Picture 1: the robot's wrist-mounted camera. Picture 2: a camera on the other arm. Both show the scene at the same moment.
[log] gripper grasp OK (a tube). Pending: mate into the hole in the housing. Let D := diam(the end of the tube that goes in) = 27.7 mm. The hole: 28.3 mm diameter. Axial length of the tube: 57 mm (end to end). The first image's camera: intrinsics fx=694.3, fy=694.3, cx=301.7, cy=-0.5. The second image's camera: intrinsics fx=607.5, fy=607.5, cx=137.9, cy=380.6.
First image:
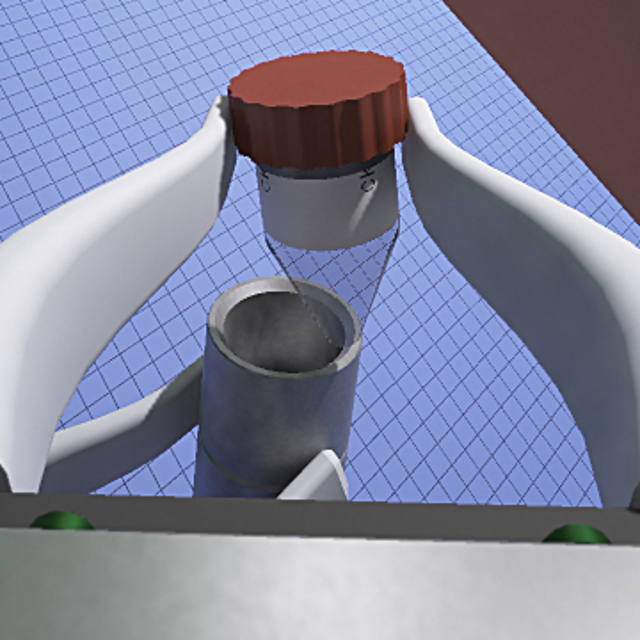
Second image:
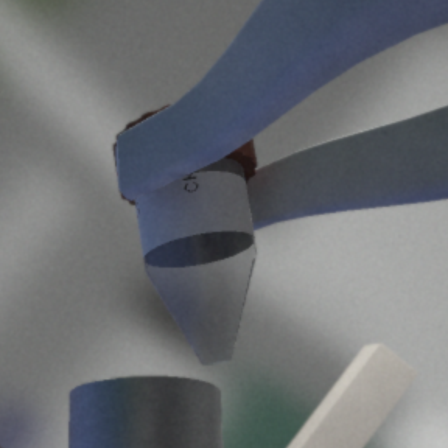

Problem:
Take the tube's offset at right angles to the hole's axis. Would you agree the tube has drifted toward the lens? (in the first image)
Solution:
Yes
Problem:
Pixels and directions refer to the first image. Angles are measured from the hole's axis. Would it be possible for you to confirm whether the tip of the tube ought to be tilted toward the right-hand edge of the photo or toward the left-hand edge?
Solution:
It ought to be tilted toward the left-hand edge.
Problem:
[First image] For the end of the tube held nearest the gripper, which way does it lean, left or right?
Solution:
left
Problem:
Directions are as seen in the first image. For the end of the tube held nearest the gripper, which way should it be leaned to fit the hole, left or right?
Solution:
right
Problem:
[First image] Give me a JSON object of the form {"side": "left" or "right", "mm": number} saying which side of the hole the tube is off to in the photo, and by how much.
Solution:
{"side": "right", "mm": 13.1}
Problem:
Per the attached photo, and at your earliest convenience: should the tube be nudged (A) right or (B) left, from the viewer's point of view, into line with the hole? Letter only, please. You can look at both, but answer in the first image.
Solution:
B
